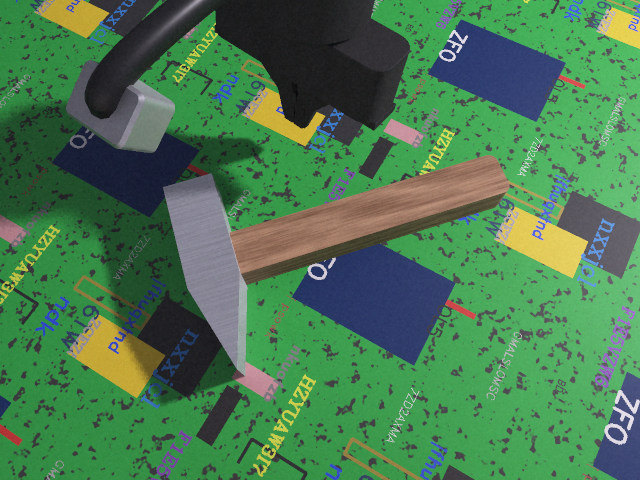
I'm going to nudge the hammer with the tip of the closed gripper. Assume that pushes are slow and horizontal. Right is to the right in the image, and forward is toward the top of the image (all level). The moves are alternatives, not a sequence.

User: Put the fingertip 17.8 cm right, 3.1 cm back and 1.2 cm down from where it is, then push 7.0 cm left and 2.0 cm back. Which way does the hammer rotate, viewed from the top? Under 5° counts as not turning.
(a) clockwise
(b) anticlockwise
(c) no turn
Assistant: c

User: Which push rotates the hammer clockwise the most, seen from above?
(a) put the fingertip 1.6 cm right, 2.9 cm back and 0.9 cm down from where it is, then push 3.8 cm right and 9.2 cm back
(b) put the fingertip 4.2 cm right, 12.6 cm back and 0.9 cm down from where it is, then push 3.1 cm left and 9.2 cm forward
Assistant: (a)

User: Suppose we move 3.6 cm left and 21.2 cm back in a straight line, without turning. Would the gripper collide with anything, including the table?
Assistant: Yes.
